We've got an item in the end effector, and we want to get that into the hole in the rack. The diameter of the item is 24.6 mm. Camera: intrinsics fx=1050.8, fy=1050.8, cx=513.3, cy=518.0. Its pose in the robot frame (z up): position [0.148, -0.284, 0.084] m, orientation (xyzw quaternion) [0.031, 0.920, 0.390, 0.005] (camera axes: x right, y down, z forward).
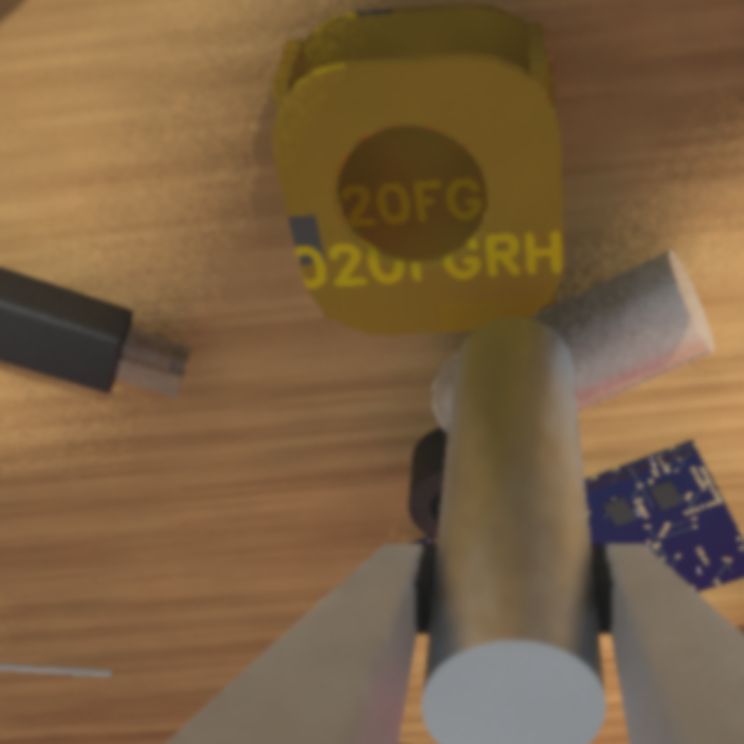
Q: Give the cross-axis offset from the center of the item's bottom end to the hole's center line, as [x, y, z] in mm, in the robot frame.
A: [17.4, -33.4, 0.0]
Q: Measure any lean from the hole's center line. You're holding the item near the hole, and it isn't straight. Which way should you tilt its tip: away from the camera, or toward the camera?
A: toward
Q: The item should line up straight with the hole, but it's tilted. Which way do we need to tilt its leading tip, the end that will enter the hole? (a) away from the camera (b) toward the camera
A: b
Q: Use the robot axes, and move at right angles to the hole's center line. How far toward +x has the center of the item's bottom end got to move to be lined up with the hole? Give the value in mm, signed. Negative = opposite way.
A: +17.4
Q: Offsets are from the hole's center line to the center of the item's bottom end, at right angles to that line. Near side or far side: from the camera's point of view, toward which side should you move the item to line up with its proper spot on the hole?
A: Near side
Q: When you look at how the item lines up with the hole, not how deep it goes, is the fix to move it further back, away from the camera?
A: No
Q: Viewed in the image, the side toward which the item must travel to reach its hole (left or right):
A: Left
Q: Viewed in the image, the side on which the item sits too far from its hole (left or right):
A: Right
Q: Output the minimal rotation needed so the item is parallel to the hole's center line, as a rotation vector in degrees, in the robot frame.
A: [-11, 0, 0]
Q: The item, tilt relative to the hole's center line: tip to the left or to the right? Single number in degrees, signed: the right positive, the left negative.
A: +1
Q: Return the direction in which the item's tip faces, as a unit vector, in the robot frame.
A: [0.00, 0.18, -0.98]
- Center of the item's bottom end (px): (513, 371)
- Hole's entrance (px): (412, 200)
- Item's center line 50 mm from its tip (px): (513, 509)
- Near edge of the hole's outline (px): (411, 128)
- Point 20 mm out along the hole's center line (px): (406, 256)
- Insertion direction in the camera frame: [-0.01, -0.72, 0.70]
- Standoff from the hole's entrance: 12.4 mm
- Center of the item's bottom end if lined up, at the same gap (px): (409, 234)
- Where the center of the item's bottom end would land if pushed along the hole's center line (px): (512, 336)
